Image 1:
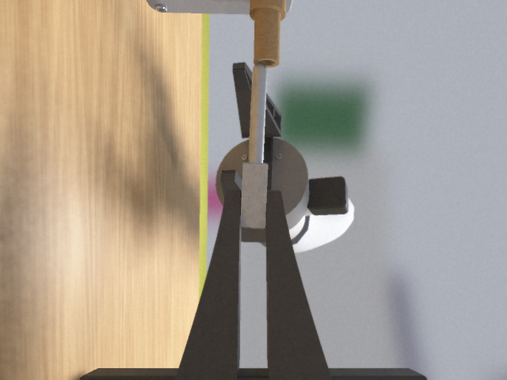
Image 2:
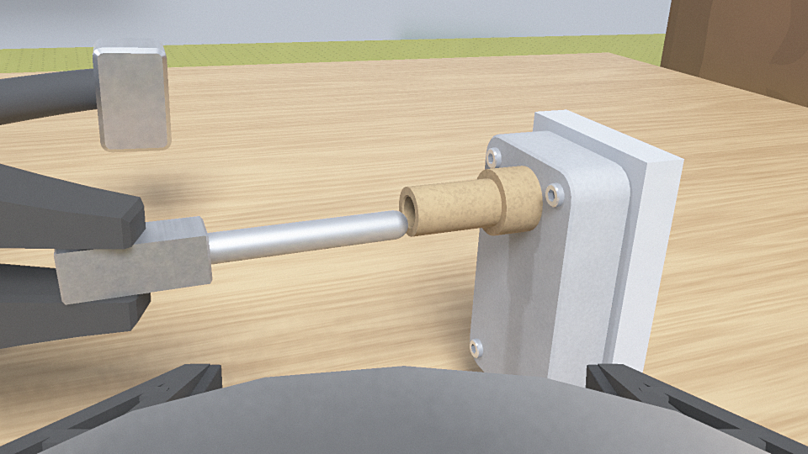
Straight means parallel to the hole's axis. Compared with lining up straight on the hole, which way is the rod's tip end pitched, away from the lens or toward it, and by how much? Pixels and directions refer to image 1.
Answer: Away from the lens, 2°
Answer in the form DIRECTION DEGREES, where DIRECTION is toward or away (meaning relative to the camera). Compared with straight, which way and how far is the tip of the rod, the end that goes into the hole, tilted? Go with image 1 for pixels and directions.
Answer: away 2
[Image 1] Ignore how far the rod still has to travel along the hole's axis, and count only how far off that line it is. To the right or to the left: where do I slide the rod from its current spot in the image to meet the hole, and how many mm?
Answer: To the right, 2.5 mm
